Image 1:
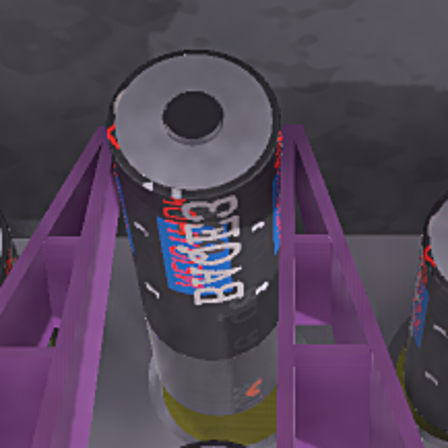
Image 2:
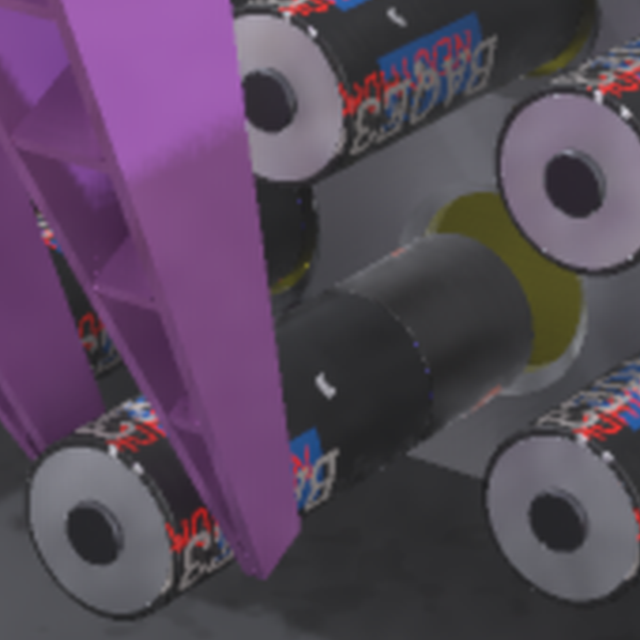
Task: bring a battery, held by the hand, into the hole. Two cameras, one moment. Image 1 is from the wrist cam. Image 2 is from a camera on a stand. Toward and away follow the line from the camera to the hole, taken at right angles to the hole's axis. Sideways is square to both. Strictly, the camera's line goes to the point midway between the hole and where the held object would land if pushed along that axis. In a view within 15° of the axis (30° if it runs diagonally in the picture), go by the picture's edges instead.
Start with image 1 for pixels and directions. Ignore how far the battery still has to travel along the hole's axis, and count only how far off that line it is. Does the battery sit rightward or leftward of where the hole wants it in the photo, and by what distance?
Leftward, 1.4 mm

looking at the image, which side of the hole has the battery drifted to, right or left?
left

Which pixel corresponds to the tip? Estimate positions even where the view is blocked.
(220, 355)

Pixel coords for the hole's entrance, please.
(231, 375)

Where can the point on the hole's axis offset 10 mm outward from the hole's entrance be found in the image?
(228, 351)

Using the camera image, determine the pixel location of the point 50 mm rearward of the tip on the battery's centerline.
(203, 202)

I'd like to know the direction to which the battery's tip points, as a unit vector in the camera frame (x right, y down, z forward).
[-0.01, 0.41, 0.91]

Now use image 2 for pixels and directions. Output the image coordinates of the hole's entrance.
(490, 288)

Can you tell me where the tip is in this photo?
(462, 314)

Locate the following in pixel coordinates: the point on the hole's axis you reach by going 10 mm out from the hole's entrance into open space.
(445, 315)

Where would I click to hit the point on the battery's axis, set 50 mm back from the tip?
(212, 463)

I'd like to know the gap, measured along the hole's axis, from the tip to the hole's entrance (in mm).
8.5 mm

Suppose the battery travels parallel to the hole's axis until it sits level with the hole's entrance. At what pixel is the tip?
(500, 291)

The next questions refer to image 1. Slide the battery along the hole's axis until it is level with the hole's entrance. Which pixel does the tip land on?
(223, 376)

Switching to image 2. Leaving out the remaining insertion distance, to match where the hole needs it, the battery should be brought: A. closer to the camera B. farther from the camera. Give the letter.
B

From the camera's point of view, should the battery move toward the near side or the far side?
Toward the far side.
